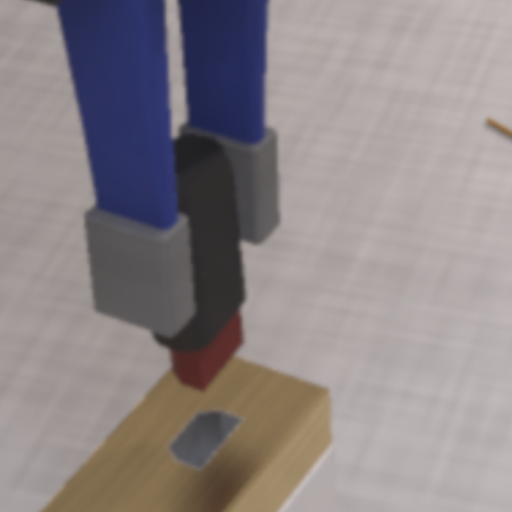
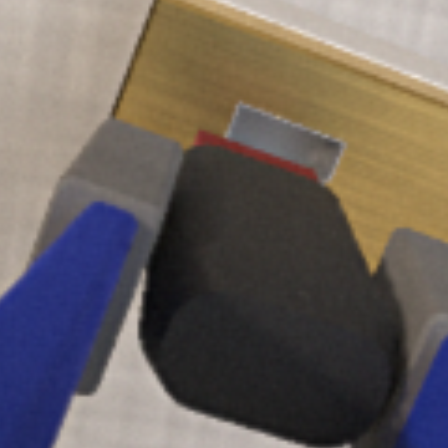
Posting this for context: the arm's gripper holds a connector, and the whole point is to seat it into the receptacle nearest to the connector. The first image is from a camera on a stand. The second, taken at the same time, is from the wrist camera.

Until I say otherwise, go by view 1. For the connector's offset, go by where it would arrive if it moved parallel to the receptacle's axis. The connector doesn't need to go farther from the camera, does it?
No, it doesn't.
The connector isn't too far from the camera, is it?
Yes, it is.
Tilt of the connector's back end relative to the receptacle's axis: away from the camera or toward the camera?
Toward
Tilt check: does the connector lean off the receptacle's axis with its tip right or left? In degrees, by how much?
Right, 1°
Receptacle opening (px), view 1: [202, 436]
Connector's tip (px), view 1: [205, 361]
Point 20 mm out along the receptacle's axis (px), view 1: [196, 371]
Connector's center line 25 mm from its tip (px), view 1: [194, 276]
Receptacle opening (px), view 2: [280, 152]
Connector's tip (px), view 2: [244, 179]
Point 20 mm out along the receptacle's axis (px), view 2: [287, 189]
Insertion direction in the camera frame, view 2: [-0.03, -0.19, 0.98]
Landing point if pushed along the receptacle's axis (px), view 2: [243, 148]
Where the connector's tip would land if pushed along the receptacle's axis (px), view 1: [211, 418]
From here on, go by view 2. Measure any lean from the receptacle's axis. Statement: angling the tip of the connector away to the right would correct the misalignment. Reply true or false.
true
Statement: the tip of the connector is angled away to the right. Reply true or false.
false
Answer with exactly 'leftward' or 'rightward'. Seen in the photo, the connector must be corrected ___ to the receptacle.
rightward
